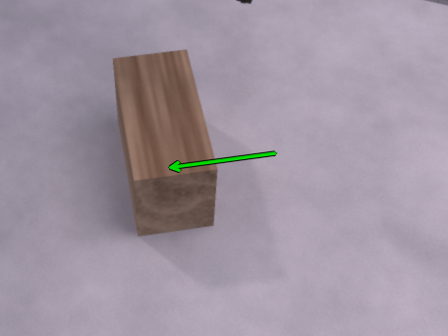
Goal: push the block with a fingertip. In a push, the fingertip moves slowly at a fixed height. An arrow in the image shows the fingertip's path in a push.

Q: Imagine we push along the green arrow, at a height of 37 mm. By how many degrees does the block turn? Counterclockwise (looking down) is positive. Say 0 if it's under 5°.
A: -27
